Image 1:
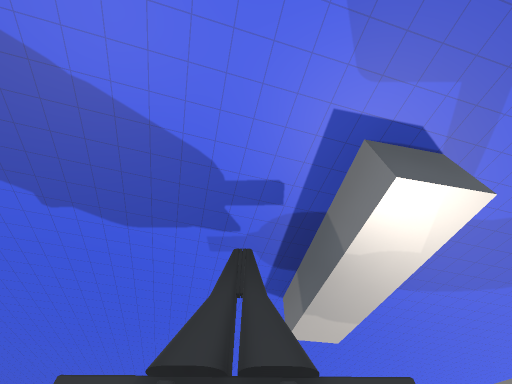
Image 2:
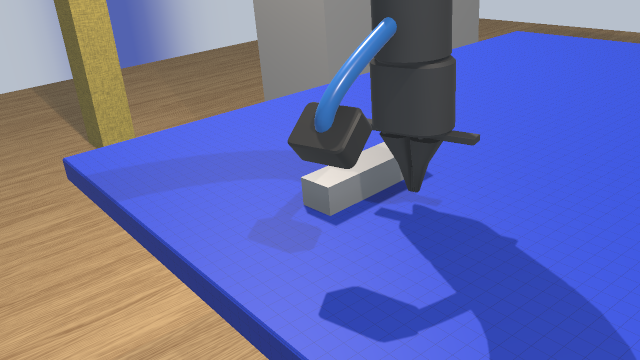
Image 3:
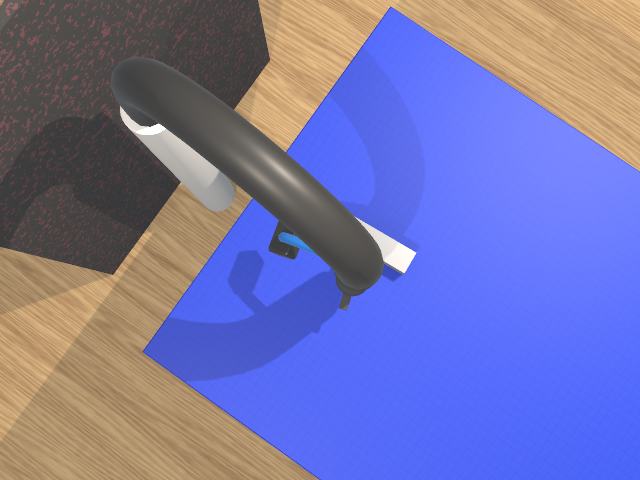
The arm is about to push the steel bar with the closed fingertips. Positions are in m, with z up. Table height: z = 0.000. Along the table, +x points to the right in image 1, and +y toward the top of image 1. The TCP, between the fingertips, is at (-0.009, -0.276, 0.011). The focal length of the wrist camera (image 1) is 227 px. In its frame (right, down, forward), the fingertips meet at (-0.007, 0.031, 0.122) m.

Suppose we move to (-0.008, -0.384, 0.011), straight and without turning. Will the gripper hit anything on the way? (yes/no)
no

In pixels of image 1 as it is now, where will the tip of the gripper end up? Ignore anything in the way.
(249, 333)

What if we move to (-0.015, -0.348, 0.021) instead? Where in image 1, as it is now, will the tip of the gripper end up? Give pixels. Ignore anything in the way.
(237, 327)

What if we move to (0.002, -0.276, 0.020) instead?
(264, 264)

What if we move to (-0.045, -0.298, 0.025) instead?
(177, 295)
